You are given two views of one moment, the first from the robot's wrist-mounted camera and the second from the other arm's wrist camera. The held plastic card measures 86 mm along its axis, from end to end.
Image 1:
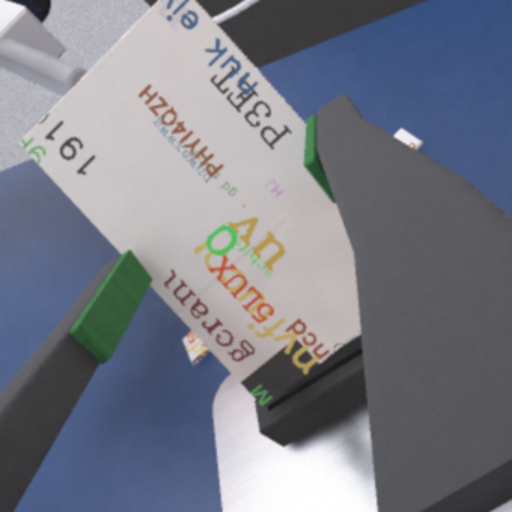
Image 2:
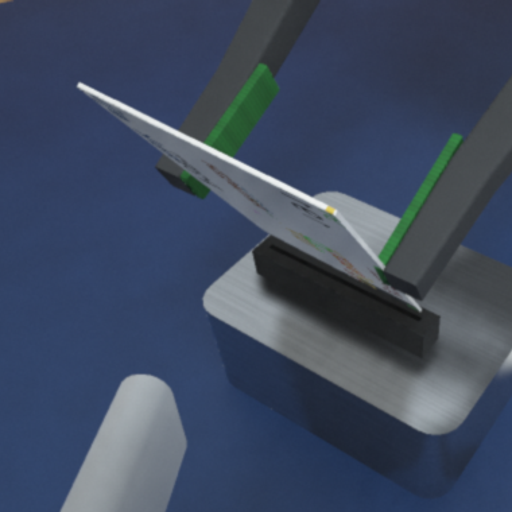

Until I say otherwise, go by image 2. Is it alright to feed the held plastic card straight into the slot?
Not yet. Tilt the held plastic card's rear end 14° right and 30° to the far side, pivoting on its leading end. Then guide it straight in.
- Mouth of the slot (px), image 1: (359, 352)
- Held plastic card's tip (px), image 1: (347, 341)
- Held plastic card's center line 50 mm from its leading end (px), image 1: (202, 182)
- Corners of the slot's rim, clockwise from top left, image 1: (269, 404), (452, 290), (455, 295), (270, 410)
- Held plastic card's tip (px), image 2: (340, 269)
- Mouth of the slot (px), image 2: (342, 281)
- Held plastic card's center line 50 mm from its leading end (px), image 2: (278, 214)
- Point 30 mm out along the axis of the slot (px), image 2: (335, 201)
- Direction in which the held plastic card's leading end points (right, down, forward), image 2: [0.19, 0.16, 0.97]
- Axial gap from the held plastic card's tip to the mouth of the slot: 5.3 mm
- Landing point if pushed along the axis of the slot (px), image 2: (341, 281)
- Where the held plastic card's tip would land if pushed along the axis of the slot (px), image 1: (358, 351)
